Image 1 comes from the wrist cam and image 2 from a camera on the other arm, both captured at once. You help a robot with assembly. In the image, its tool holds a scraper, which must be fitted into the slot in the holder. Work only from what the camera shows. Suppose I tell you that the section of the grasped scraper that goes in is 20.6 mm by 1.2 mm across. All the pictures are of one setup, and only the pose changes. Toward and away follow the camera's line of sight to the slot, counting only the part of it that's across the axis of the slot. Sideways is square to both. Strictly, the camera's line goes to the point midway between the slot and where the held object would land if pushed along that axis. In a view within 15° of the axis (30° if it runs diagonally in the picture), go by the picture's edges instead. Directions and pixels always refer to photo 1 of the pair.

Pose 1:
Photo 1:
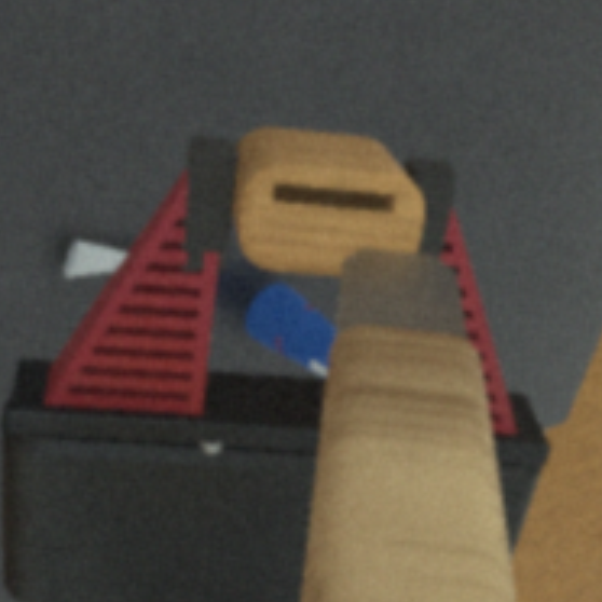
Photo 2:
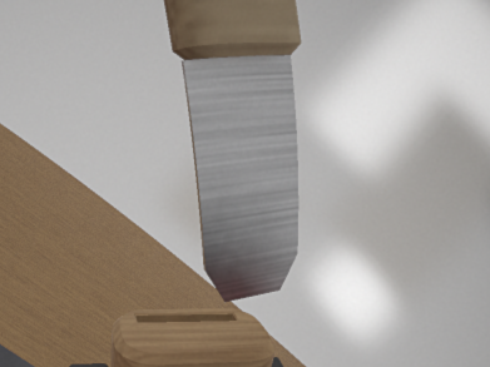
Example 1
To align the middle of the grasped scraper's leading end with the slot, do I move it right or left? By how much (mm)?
5 mm left
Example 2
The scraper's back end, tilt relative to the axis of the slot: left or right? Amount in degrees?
10 deg left
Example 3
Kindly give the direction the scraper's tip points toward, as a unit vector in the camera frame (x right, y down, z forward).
[0.15, -0.50, 0.85]

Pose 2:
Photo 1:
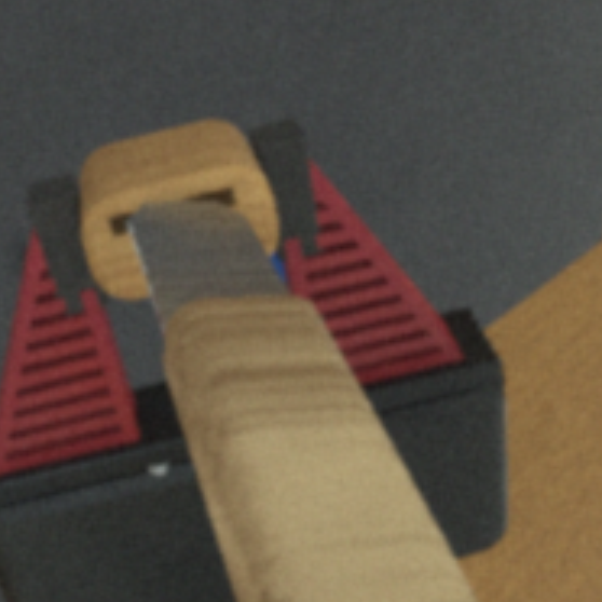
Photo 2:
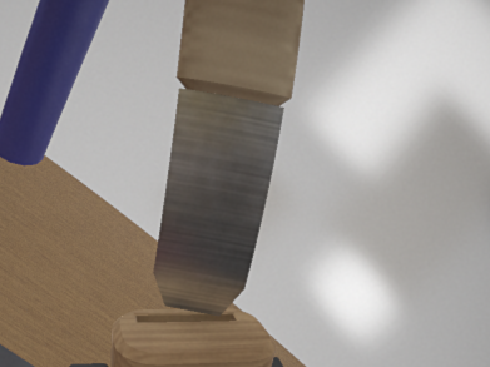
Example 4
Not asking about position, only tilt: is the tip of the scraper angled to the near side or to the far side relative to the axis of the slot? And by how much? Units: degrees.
4 deg to the near side
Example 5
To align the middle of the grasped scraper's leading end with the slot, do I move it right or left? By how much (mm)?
2 mm left
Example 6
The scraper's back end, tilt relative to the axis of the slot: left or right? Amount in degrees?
4 deg right
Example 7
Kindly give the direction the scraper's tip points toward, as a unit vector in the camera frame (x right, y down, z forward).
[-0.19, -0.57, 0.80]

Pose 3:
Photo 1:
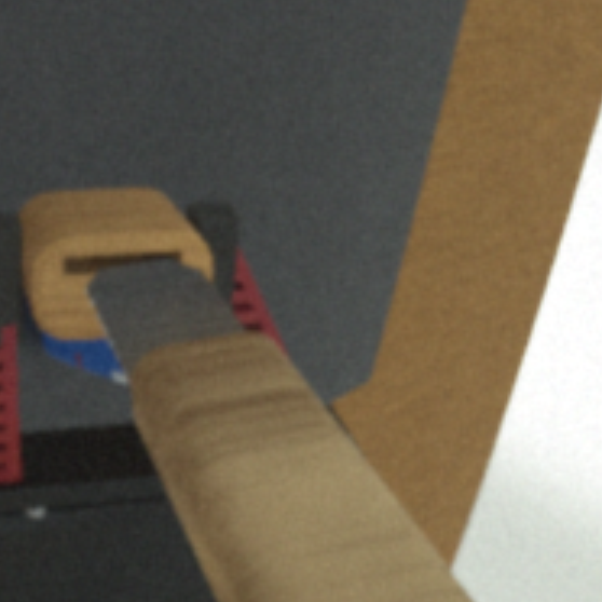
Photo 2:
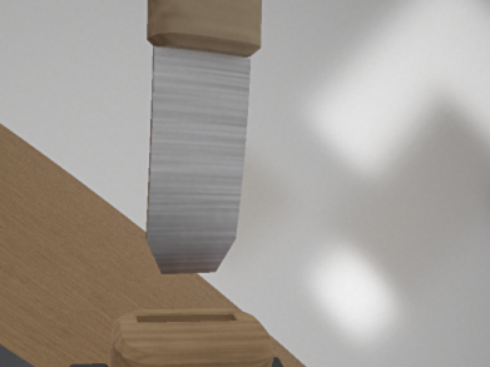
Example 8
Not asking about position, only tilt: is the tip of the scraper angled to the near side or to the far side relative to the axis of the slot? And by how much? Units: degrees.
0 deg
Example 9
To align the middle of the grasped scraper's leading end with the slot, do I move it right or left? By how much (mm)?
2 mm left
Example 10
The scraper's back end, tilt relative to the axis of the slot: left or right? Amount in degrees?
0 deg
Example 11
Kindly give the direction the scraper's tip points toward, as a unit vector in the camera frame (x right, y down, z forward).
[-0.27, -0.47, 0.84]
